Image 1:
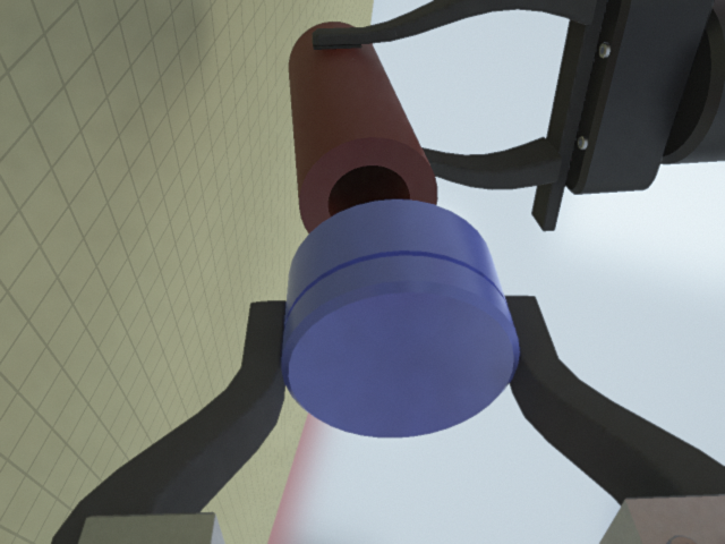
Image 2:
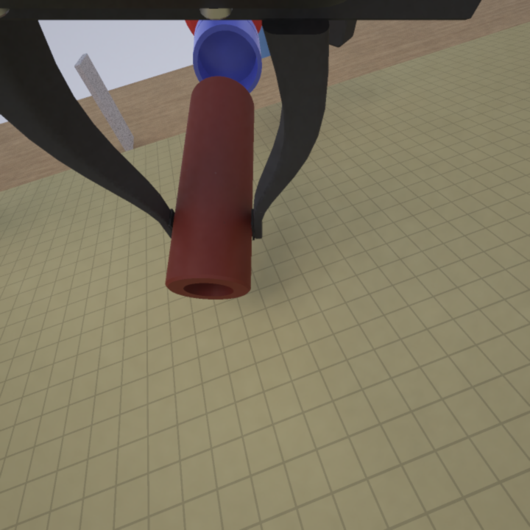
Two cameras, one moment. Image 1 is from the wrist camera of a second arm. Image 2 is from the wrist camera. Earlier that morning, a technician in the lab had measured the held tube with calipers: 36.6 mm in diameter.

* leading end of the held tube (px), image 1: (369, 203)
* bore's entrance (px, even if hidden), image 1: (391, 284)
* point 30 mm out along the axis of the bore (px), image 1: (381, 203)
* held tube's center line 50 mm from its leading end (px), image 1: (348, 126)
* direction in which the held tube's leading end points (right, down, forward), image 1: [0.12, 0.59, -0.79]
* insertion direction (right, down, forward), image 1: [0.04, 0.66, -0.75]
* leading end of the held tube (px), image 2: (222, 107)
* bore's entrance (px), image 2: (228, 66)
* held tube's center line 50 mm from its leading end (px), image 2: (217, 178)
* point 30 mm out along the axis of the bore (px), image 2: (228, 96)
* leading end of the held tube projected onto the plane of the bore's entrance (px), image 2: (222, 71)
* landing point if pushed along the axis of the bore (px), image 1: (377, 298)
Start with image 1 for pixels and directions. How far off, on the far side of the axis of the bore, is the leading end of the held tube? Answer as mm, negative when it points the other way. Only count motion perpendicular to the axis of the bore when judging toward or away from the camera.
+4
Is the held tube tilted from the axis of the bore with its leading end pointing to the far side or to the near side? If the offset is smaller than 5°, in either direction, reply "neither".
neither
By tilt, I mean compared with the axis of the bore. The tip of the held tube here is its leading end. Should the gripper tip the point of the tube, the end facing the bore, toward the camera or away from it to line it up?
Away from it
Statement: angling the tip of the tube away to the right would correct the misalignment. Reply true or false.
false
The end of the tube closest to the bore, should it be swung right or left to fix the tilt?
It should be swung left.
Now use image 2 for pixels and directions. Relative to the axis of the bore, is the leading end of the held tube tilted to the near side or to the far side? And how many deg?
near side, 5°
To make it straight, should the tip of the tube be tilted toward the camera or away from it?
The tip should be tilted 5° away from the camera.
